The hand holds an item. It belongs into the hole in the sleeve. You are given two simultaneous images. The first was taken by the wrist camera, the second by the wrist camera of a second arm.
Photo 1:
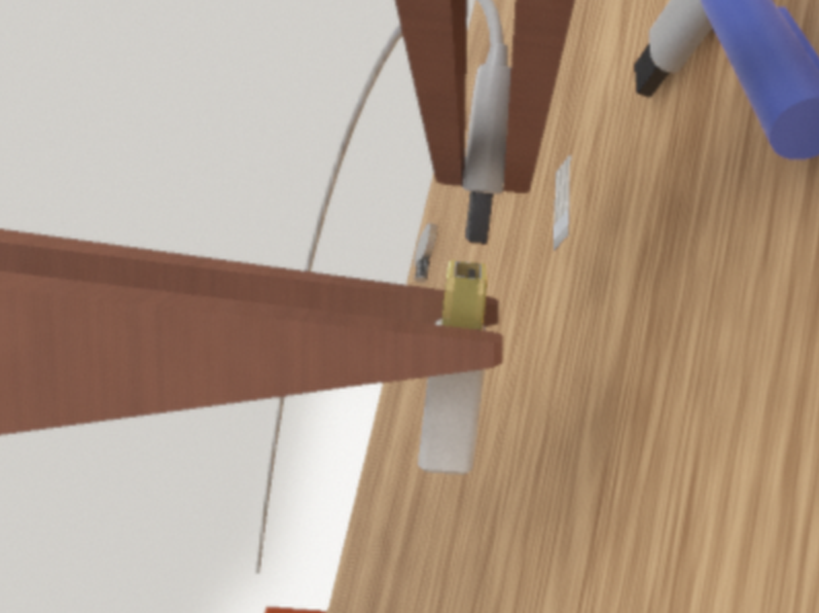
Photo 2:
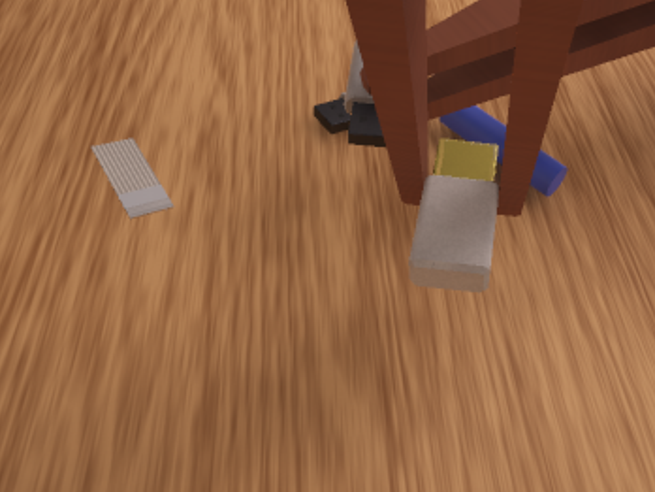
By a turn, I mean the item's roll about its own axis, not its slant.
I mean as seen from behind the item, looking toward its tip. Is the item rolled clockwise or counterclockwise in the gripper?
counterclockwise
